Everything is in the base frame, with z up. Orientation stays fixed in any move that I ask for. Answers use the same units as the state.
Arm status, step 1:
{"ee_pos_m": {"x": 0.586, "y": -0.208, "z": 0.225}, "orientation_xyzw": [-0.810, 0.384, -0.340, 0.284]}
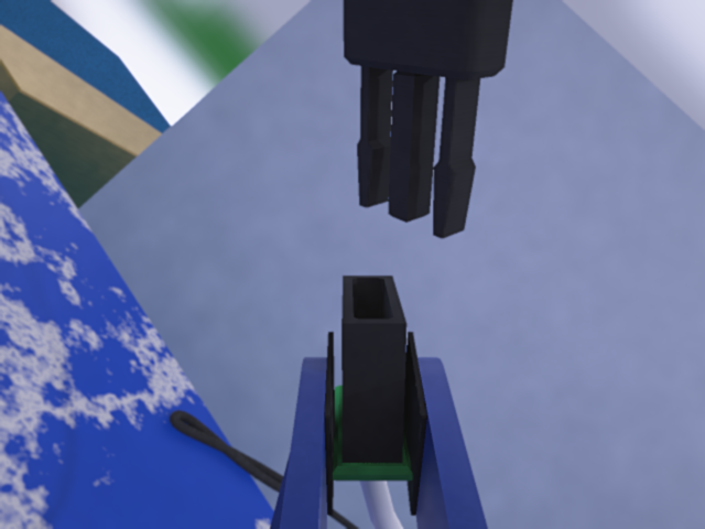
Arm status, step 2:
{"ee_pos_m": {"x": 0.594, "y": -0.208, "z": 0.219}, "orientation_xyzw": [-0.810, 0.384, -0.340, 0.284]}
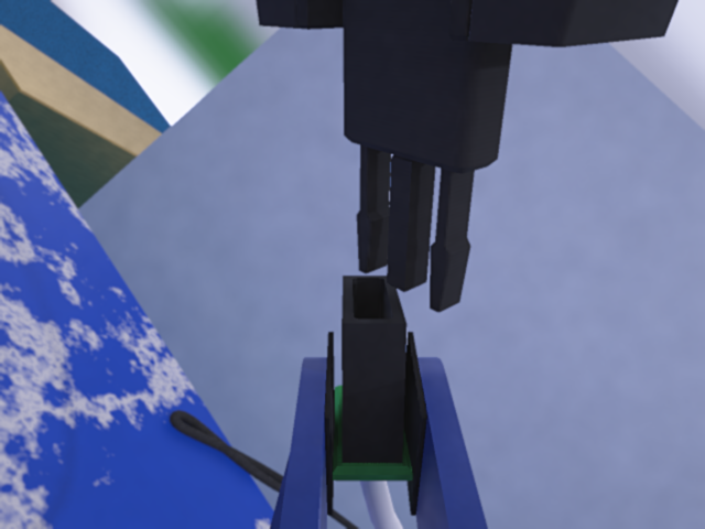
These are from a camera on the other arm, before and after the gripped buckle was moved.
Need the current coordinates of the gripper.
{"x": 0.594, "y": -0.208, "z": 0.219}
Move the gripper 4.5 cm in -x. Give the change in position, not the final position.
{"x": -0.045, "y": 0.000, "z": 0.000}
